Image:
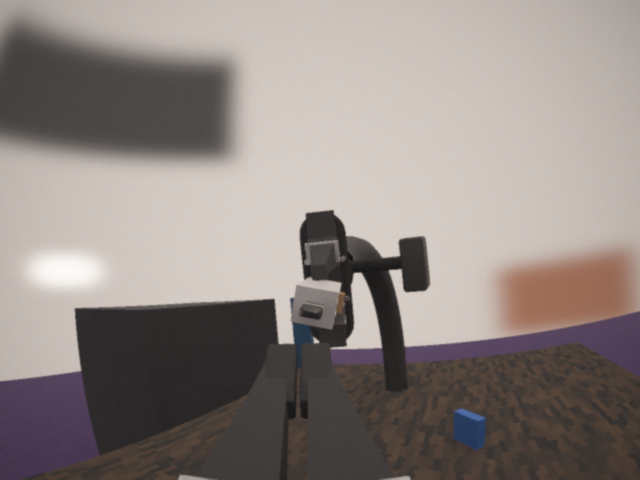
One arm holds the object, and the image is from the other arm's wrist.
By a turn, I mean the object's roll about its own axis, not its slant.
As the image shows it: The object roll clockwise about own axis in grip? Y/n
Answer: yes
